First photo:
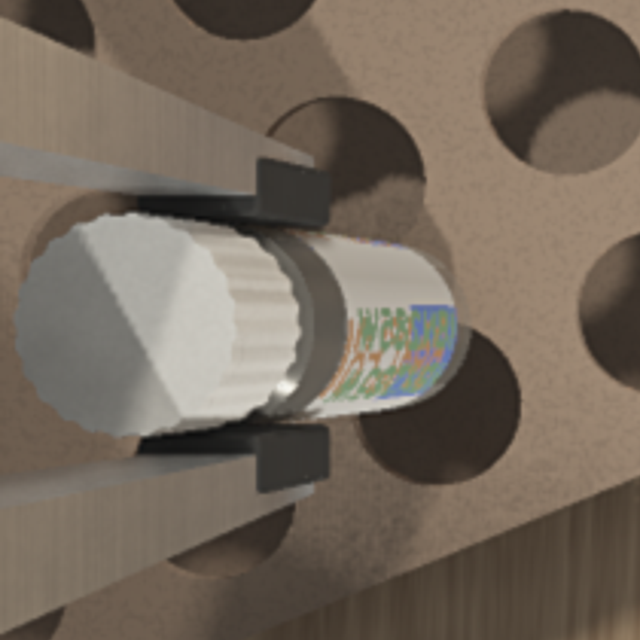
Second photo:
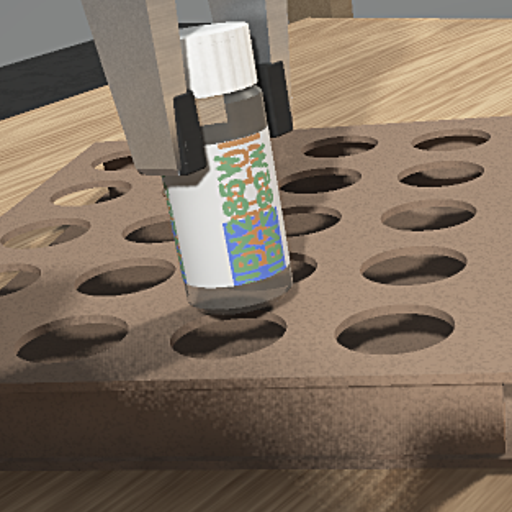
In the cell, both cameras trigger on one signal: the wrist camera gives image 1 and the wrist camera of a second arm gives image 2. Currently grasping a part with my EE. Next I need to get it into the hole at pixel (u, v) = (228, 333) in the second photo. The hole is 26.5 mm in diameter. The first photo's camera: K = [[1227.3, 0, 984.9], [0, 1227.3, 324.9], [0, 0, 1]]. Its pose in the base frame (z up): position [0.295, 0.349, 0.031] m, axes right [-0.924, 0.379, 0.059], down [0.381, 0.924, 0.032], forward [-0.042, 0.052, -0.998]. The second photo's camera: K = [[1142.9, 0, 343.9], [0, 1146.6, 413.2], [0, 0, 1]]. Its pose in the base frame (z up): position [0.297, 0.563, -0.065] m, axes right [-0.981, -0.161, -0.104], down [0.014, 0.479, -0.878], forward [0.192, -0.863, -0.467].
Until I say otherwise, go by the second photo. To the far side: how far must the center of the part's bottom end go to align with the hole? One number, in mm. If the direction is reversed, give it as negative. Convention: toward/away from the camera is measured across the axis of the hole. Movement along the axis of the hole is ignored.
-12.7
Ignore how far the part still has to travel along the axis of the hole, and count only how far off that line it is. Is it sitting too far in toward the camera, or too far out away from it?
Too far out away from it
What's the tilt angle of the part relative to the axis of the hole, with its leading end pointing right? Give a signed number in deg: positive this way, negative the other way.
1
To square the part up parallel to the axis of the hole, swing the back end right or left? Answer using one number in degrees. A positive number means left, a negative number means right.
-1
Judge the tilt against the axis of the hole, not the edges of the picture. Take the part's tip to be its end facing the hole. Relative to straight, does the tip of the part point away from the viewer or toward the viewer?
toward
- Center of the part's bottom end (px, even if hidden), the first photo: x=395, y=325
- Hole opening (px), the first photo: x=436, y=403
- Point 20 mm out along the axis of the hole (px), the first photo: x=381, y=417
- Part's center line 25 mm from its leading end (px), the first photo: x=306, y=325
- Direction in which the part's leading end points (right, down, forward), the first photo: [0.00, 0.00, 1.00]
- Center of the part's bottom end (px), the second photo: x=241, y=298
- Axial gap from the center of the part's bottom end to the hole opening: 2.8 mm
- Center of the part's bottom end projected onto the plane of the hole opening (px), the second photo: x=243, y=309
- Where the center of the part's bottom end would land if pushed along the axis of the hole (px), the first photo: x=403, y=324
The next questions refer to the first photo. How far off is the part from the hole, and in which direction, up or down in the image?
13.1 mm up
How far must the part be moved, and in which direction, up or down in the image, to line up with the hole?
13.1 mm down
